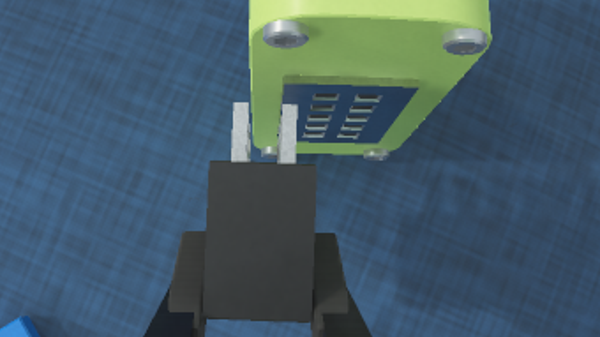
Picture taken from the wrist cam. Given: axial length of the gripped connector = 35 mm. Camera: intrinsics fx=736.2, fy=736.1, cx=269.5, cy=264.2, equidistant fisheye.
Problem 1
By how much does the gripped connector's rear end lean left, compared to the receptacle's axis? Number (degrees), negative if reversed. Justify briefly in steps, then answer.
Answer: Leading end at [264, 125]
30 mm back along its center line: [258, 286]
If it were straight, that would be at [263, 286]
The difference has a component of 5.4 px left
At about 5.47 px/mm, that's 5.4 / 5.47 = 1.0 mm
Its rear end leans asin(1.0 / 30) = 2° that way, so its leading end points right
Answer: 2
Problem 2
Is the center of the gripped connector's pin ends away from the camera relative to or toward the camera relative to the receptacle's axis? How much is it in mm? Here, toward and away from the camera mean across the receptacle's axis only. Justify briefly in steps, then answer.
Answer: Leading end at [264, 125], receptacle at [338, 118]
Gap along the axis ≈ 5.6 mm
Pushed straight in, it lands at [265, 96]
Its miss has a component of 21.7 px toward the camera
Scale that way ≈ 1.3 px/mm
Offset = 21.7 / 1.3 = 16.7 mm
Answer: Toward, 16.7 mm
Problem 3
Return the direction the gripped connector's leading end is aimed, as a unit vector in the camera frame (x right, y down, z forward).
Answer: [0.04, -1.00, 0.02]
